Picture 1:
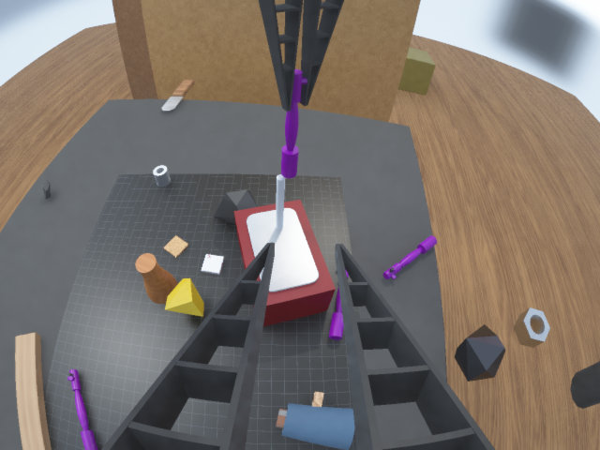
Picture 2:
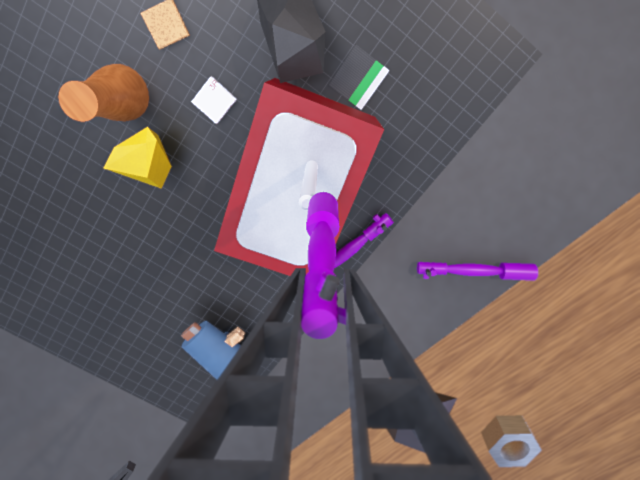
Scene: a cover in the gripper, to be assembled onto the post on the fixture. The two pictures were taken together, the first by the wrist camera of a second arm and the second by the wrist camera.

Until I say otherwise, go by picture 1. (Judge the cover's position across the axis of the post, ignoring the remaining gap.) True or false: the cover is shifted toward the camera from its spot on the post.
False

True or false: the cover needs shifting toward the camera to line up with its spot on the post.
True

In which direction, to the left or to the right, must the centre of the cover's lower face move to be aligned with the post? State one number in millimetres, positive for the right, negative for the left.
-6.0

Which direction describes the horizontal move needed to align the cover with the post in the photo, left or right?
Left

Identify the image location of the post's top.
(280,176)

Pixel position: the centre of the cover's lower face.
(288,173)

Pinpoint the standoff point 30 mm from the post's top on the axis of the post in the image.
(282,144)

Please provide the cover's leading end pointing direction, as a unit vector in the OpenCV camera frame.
[-0.07, 0.62, 0.78]

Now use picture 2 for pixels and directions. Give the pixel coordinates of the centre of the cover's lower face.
(323,205)

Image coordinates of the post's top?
(306,203)

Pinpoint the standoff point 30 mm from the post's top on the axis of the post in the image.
(302,231)

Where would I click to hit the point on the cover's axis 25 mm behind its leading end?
(322,228)

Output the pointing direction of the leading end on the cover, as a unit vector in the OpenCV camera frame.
[0.02, -0.40, 0.92]

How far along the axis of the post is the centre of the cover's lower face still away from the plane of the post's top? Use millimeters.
0.1 mm

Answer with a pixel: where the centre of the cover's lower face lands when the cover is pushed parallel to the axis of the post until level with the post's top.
(323,205)

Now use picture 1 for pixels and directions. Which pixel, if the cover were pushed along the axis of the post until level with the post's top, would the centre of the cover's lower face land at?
(288,173)

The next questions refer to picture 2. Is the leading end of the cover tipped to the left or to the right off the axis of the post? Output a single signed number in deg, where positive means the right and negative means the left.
0.0
